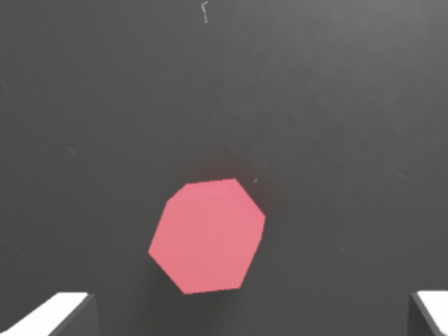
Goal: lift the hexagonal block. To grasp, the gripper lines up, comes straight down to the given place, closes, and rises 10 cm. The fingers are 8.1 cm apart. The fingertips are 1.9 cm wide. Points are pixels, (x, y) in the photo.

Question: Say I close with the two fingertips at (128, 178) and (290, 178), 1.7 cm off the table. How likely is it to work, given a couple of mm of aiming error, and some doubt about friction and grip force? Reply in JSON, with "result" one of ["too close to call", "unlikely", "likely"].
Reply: {"result": "too close to call"}
